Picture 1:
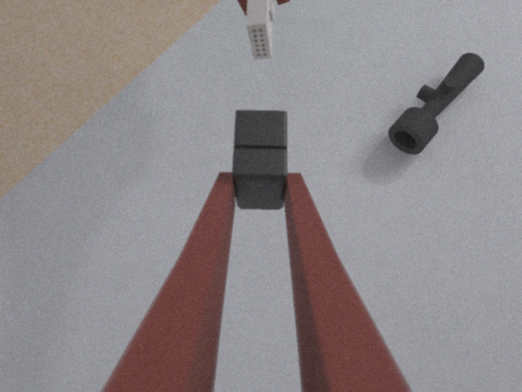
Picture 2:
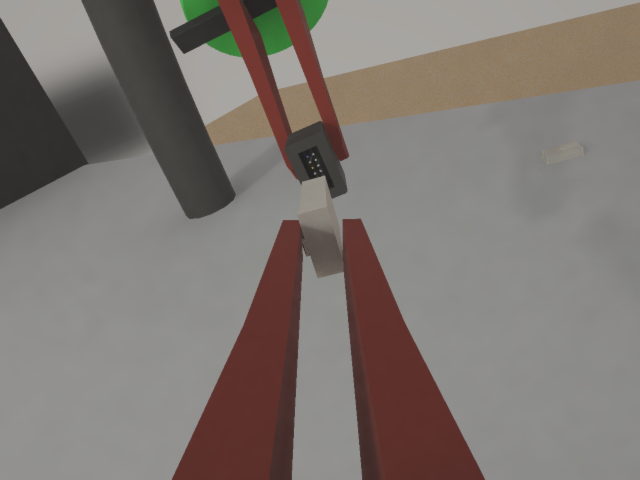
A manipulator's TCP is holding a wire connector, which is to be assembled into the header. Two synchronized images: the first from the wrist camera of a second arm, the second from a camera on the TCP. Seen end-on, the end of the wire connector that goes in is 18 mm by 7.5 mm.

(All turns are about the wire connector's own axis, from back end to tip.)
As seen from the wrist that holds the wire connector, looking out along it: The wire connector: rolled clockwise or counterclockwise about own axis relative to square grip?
counterclockwise

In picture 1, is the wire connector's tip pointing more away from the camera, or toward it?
toward

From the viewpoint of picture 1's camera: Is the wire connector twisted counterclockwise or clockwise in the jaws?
clockwise
